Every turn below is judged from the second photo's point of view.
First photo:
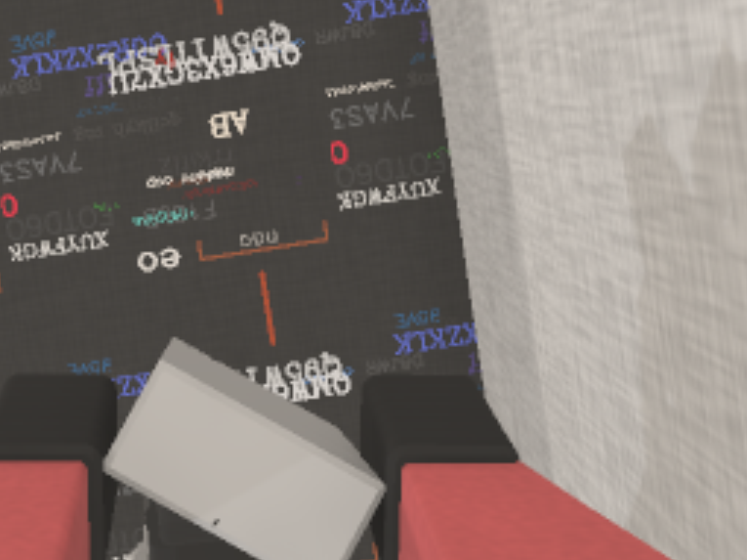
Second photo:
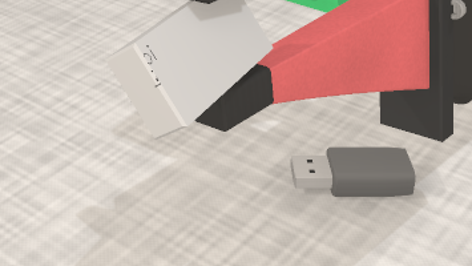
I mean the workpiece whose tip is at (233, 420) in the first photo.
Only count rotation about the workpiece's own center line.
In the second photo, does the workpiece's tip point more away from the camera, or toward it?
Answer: toward

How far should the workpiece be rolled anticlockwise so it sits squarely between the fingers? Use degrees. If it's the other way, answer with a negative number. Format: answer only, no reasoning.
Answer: -29
